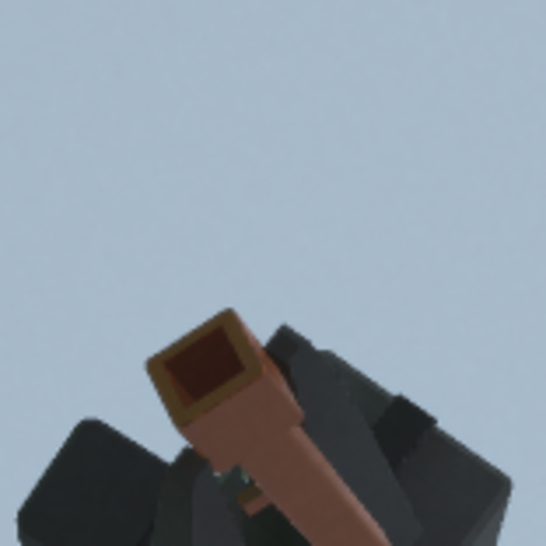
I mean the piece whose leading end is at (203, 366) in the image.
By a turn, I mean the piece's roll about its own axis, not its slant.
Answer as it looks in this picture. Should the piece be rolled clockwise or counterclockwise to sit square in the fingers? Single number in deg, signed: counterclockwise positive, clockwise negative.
26
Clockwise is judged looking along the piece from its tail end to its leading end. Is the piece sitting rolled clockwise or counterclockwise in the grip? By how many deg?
Counterclockwise, 26°
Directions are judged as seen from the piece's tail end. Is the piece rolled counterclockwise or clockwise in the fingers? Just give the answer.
Counterclockwise
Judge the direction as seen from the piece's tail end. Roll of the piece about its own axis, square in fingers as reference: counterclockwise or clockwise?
Counterclockwise
